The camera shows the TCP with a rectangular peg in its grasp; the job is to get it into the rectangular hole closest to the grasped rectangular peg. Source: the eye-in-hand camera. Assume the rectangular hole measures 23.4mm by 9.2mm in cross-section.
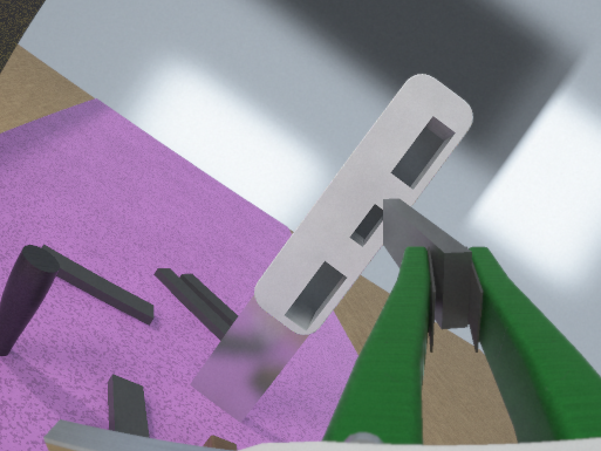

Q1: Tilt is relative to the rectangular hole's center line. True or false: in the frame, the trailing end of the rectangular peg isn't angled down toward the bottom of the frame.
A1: False
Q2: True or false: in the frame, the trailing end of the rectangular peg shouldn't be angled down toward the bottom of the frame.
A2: True
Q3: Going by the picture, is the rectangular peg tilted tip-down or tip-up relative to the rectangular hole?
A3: tip-up
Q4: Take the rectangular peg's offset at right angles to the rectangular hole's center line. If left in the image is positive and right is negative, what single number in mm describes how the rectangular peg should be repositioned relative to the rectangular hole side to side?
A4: +11 mm
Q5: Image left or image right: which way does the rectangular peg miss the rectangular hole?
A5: Image right
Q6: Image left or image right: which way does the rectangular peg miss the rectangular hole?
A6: Image right
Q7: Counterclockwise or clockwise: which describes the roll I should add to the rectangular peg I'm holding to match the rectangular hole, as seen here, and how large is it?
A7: Clockwise, 37°.
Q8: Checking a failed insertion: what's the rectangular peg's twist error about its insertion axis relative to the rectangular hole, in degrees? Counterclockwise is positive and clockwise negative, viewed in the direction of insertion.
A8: 37°
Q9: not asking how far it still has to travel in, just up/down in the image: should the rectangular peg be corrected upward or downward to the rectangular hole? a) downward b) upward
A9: a
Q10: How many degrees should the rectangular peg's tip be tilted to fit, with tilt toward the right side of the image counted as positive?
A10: 8°
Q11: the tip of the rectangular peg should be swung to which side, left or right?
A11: right
